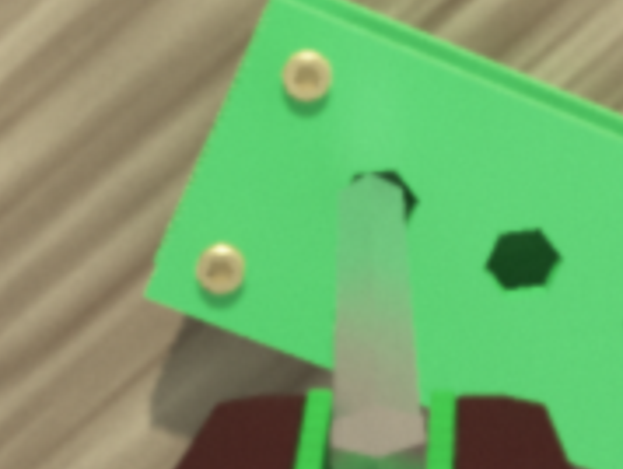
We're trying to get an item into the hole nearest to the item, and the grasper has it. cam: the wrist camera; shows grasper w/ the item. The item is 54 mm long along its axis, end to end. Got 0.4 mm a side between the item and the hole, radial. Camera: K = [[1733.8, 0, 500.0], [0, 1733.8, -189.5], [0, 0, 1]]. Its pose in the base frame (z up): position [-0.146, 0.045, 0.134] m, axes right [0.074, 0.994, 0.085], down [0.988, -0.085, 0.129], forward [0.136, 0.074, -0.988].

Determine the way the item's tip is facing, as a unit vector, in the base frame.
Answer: [0.00, 0.00, -1.00]
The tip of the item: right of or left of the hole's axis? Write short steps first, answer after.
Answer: Tip at (370, 206), hole at (378, 205)
Gap along the axis ≈ 1.3 mm
Pushed straight in, it lands at (370, 201)
Its miss has a component of 8.1 px left
Scale that way ≈ 10.61 px/mm
Offset = 8.1 / 10.61 = 0.8 mm
=> Left
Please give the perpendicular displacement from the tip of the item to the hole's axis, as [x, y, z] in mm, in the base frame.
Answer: [0.5, 0.7, 0.0]
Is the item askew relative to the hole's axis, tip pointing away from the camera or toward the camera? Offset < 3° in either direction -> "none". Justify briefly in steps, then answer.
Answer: Tip at (370, 206)
30 mm back along its center line: (374, 345)
If it were straight, that would be at (374, 345)
The difference has a component of 0.0 px away from the camera
At about 12.4 px/mm, that's 0.0 / 12.4 = 0.0 mm
Its rear end leans asin(0.0 / 30) = 0° that way
=> none
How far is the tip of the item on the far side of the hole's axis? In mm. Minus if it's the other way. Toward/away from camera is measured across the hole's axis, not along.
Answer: -0.4
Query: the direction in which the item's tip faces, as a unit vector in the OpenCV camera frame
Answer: [-0.08, -0.13, 0.99]
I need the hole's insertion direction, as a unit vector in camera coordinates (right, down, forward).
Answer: [-0.08, -0.13, 0.99]
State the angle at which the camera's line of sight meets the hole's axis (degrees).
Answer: 20°
